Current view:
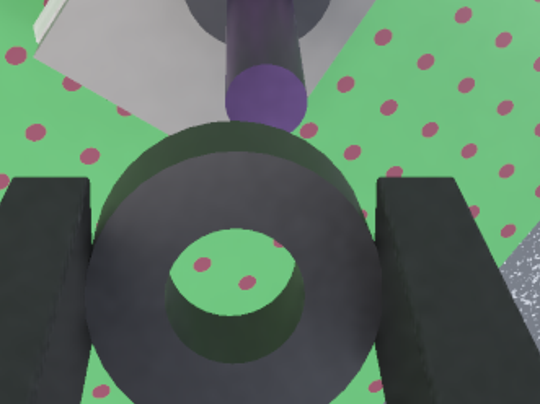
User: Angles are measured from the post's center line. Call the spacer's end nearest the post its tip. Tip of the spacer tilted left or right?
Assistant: Left
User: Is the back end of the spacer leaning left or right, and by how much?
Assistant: Right, 2.5°
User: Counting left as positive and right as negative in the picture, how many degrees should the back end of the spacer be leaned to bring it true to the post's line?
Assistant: 2.5°
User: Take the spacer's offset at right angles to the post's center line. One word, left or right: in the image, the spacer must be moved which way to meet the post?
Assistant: right
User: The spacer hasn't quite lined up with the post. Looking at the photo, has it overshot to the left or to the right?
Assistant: It has overshot to the left.
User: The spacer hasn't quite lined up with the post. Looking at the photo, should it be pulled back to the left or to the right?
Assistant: It should be pulled back to the right.
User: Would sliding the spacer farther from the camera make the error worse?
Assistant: No
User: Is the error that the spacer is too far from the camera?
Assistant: No
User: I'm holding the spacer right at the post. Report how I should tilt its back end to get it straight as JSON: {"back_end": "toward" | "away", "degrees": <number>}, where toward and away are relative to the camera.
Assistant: {"back_end": "away", "degrees": 7.9}
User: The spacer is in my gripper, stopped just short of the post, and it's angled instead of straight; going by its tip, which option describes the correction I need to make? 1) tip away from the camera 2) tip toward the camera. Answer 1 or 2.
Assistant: 2
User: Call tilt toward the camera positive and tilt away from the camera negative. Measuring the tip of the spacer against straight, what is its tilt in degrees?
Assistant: -7.9°
